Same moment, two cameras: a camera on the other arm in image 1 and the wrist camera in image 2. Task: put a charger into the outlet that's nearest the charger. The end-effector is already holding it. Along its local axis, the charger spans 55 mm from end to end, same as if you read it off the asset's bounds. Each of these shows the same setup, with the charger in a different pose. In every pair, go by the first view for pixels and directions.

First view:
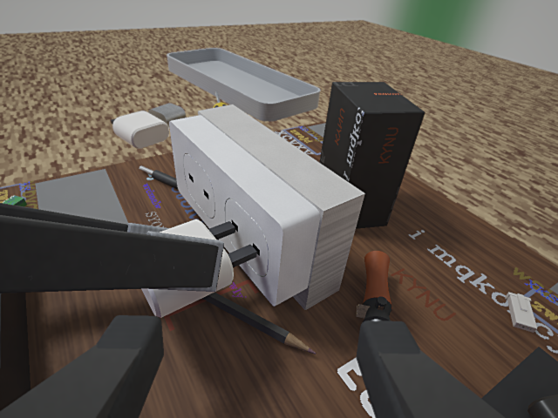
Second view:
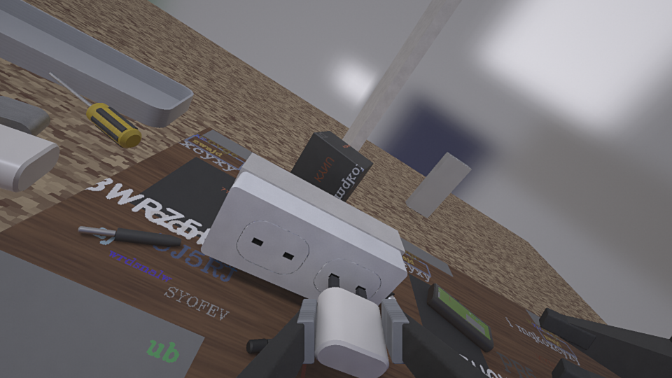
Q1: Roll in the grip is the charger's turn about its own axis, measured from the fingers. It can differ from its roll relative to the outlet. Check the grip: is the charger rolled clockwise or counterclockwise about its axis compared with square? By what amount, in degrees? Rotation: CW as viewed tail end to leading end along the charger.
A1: 31° clockwise

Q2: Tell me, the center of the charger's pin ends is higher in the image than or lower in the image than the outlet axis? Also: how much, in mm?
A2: 0.0 mm

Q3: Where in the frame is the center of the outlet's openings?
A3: (245, 237)

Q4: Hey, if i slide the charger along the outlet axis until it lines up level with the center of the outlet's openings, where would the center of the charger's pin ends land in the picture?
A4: (245, 237)

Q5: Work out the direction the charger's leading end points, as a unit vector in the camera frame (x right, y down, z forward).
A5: [0.81, -0.31, 0.49]

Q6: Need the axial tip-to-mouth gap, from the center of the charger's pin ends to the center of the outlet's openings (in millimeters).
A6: 1.1

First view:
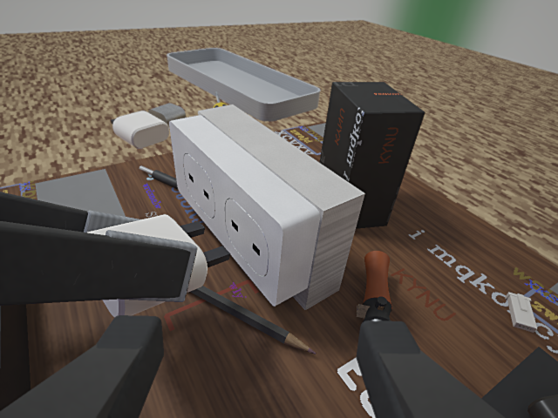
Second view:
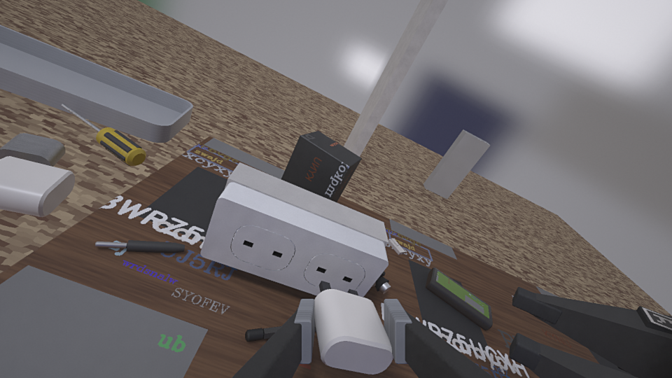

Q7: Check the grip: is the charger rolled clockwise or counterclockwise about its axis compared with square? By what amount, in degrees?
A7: 27° clockwise

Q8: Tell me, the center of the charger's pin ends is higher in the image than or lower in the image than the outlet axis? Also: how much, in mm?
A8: 5.0 mm higher

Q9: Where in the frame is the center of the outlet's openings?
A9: (245, 237)

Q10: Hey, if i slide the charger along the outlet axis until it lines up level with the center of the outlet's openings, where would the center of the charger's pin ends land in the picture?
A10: (244, 227)

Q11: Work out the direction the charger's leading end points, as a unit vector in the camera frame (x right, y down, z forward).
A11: [0.70, -0.20, 0.69]

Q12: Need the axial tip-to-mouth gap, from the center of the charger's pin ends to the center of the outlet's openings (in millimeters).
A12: 18.1

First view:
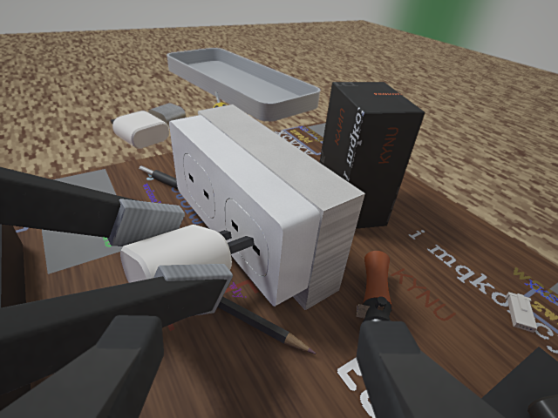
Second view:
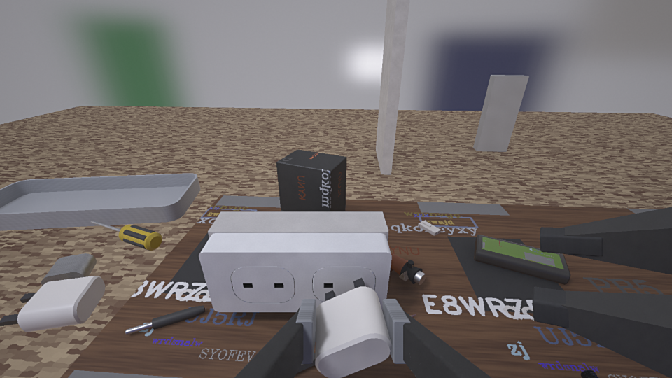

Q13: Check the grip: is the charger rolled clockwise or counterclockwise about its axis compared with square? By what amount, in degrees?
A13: 27° counterclockwise

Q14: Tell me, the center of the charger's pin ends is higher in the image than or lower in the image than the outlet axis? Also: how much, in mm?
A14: 1.3 mm higher

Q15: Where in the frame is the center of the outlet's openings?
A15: (245, 237)

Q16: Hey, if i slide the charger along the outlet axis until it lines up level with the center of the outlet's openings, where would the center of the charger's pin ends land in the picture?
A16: (245, 234)

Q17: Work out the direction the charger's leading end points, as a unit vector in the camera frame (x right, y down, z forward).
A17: [0.77, -0.26, 0.58]

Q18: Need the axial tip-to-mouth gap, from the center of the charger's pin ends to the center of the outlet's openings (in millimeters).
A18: 3.5

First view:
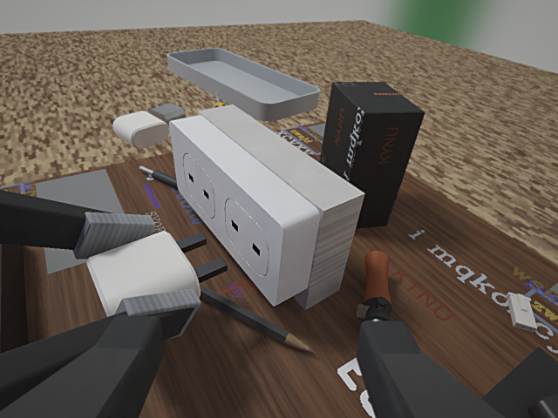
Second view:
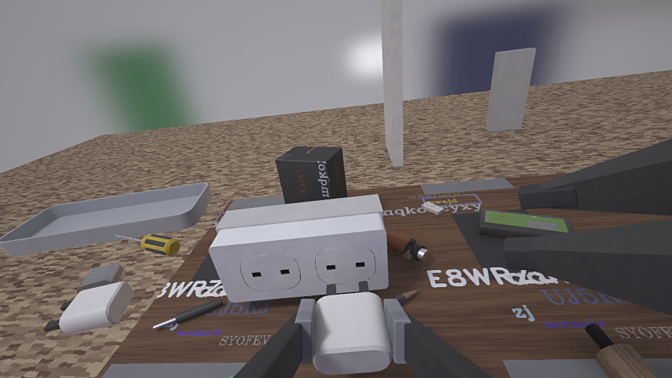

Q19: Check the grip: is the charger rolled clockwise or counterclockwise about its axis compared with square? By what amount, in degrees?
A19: 7° counterclockwise

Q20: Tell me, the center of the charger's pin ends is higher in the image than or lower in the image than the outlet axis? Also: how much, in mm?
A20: 0.2 mm lower

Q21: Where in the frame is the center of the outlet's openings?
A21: (245, 237)

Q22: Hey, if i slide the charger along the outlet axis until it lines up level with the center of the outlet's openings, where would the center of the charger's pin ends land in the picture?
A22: (245, 237)

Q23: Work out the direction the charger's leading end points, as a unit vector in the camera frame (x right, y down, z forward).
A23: [0.81, -0.31, 0.50]

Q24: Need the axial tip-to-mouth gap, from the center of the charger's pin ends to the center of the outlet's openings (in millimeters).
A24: 18.5

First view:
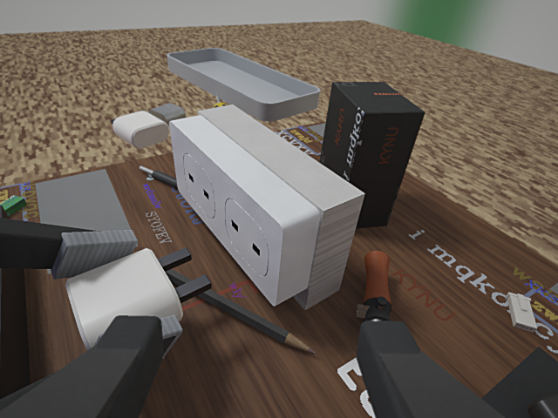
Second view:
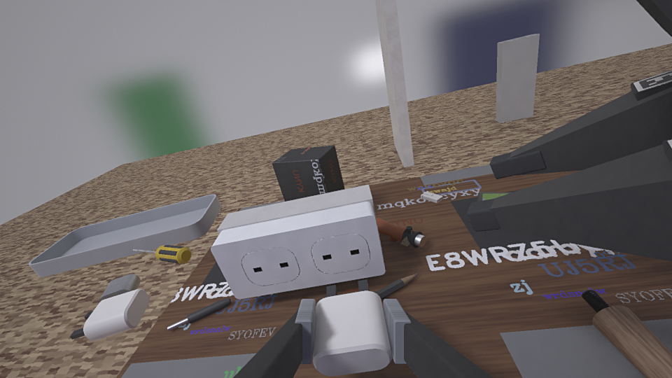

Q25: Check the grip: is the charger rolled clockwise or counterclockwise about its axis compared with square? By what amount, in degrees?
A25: 13° counterclockwise

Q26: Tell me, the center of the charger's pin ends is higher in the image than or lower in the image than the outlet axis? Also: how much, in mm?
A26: 4.8 mm lower

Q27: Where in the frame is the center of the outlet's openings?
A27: (245, 237)

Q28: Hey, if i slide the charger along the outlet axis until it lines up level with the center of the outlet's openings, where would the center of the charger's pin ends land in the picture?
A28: (247, 245)

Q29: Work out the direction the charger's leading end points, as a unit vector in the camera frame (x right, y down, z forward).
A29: [0.81, -0.34, 0.48]

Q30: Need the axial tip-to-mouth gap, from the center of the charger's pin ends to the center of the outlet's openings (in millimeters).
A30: 28.7

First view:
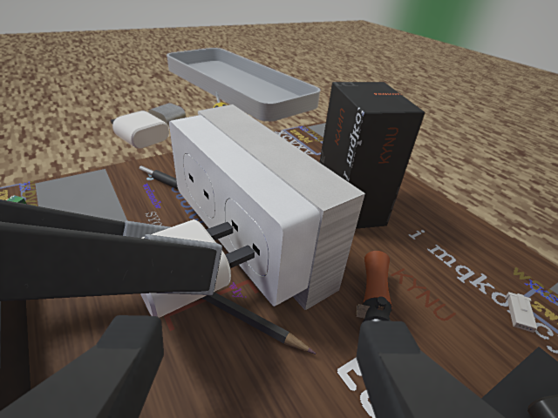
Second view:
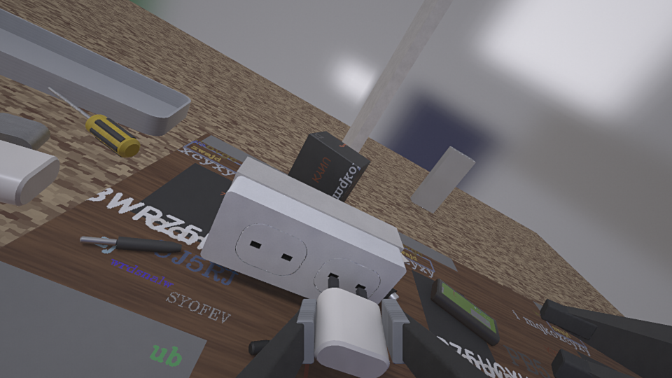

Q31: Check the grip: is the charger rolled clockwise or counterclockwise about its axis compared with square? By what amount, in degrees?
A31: 29° clockwise

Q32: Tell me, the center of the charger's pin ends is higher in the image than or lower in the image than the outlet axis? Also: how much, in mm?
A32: 0.1 mm higher

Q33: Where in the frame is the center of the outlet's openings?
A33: (245, 237)

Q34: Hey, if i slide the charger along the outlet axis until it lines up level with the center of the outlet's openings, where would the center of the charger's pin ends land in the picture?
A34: (245, 237)

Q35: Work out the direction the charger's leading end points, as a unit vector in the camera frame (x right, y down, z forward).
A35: [0.81, -0.31, 0.49]

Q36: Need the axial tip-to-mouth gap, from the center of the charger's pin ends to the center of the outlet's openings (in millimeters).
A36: 2.5
